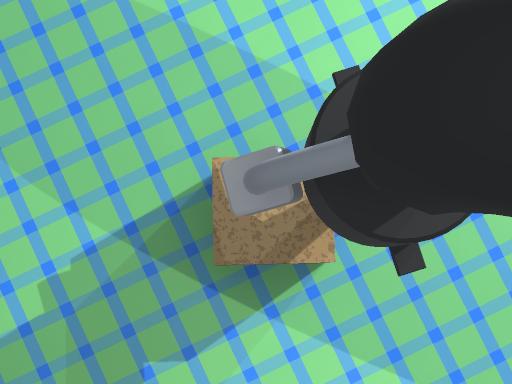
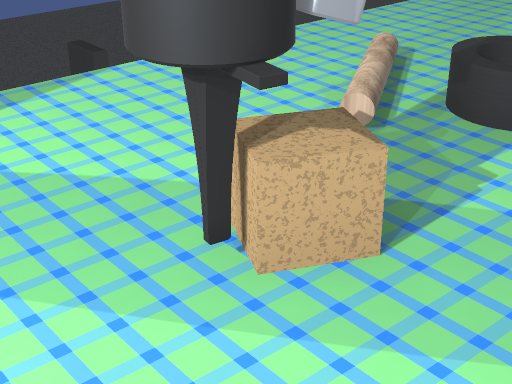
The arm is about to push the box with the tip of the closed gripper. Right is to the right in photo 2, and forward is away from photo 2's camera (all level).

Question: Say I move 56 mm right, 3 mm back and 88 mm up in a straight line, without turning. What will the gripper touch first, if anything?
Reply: The box
